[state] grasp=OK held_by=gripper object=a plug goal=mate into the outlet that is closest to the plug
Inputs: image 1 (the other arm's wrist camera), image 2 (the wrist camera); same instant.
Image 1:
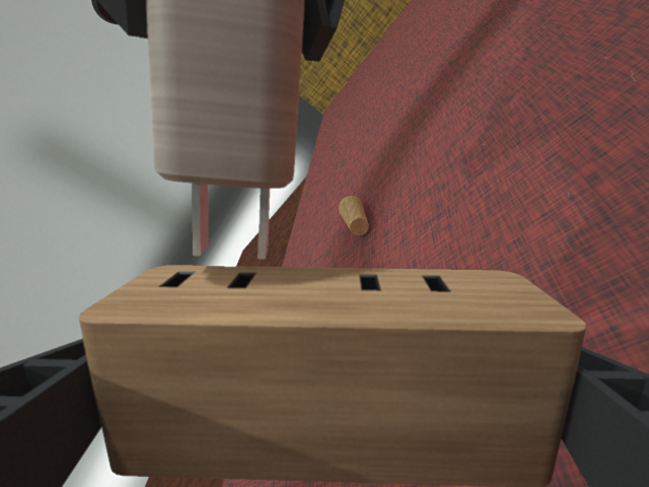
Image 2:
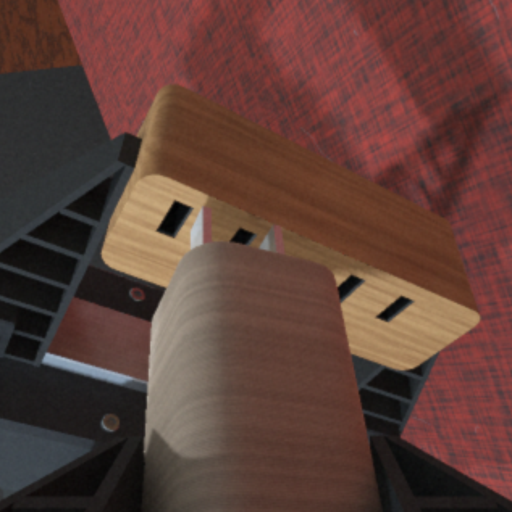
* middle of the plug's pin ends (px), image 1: (232, 253)
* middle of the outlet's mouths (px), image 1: (210, 279)
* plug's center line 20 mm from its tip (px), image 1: (233, 156)
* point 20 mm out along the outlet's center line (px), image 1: (200, 175)
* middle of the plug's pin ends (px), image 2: (235, 227)
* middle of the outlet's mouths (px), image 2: (206, 233)
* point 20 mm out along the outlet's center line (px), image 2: (198, 320)
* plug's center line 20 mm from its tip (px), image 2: (241, 322)
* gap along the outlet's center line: 3 mm
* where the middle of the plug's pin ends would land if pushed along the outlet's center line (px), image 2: (236, 214)
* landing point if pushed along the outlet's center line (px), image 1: (233, 268)
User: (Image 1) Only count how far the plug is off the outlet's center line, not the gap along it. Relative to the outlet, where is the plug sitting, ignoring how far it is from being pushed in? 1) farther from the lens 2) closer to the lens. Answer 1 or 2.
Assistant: 1
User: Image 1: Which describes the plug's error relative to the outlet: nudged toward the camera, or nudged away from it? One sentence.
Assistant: It's nudged away from the camera.
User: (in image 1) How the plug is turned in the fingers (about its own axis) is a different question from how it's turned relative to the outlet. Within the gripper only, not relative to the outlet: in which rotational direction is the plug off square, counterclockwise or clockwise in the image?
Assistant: Clockwise
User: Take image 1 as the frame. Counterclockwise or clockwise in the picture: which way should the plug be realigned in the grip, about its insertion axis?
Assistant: counterclockwise
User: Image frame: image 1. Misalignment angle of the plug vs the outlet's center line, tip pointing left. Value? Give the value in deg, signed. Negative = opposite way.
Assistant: +5
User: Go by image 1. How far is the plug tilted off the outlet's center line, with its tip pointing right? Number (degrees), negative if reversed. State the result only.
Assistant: -5
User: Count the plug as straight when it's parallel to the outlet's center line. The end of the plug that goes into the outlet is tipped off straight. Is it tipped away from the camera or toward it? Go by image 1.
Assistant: away
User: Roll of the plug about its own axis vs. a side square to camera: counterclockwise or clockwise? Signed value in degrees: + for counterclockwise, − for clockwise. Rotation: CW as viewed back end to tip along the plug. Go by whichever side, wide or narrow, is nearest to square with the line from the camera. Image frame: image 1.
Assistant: -10
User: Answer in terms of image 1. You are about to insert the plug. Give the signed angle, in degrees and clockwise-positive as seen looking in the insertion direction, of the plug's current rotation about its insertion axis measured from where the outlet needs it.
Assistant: -7°
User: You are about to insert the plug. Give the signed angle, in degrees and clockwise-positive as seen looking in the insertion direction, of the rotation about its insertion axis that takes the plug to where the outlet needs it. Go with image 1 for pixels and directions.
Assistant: +7°
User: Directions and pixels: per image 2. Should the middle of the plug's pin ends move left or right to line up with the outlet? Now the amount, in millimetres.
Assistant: 5 mm left
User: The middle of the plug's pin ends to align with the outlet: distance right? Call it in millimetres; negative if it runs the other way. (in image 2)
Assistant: -5
